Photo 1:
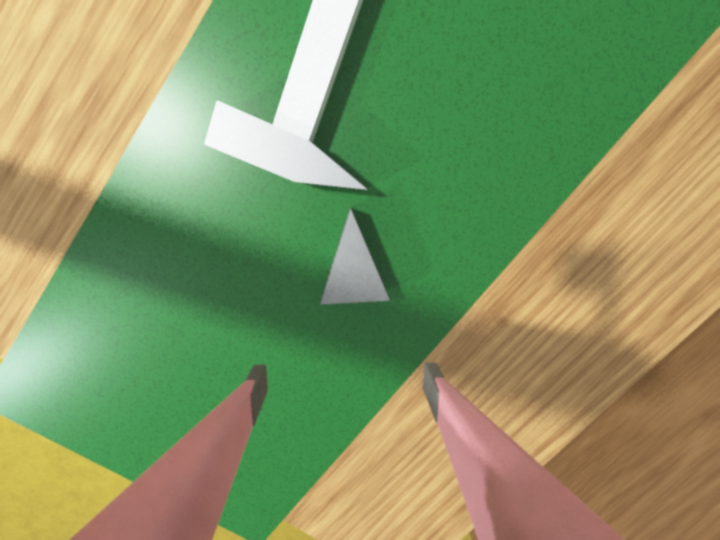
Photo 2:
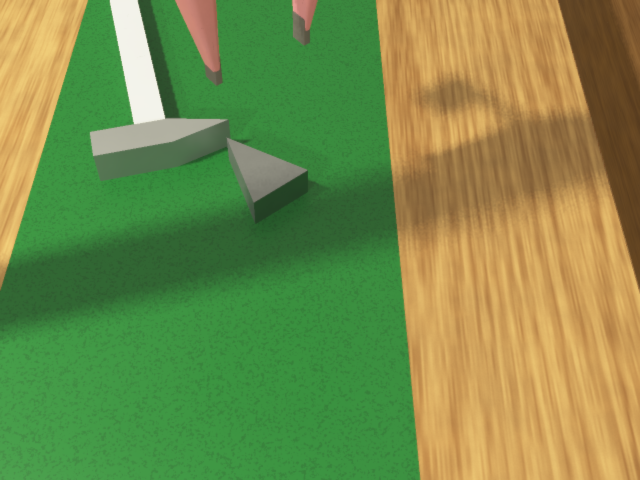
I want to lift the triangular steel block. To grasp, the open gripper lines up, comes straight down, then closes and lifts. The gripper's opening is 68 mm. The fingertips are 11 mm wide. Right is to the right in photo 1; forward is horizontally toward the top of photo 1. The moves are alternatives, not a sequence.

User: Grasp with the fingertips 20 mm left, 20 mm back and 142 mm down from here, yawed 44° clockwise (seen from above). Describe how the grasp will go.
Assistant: A finger catches its edge, and pushes it aside.

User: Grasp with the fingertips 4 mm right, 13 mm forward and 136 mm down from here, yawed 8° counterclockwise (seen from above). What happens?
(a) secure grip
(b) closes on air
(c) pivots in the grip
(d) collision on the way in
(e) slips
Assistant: a

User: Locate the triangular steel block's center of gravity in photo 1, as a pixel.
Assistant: [353, 268]

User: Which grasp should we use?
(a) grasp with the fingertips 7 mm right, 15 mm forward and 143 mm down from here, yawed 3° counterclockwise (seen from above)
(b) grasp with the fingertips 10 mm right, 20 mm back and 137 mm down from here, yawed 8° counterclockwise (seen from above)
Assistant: (a)

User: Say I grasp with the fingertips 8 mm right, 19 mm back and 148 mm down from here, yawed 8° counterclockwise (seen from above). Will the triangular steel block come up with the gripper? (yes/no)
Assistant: no

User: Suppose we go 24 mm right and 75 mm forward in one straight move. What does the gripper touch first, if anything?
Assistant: Nothing

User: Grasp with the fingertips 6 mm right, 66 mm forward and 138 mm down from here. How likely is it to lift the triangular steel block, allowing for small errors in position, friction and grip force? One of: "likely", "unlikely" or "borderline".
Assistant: borderline

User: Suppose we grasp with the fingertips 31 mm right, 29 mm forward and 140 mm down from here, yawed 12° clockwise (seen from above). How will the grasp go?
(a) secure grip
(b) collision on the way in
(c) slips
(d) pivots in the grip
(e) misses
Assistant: b

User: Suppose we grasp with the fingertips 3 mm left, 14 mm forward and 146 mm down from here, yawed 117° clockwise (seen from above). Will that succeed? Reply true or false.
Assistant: false

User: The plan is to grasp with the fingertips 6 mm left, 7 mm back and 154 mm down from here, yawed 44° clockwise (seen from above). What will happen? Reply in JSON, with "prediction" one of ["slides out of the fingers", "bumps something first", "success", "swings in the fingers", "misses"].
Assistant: {"prediction": "bumps something first"}
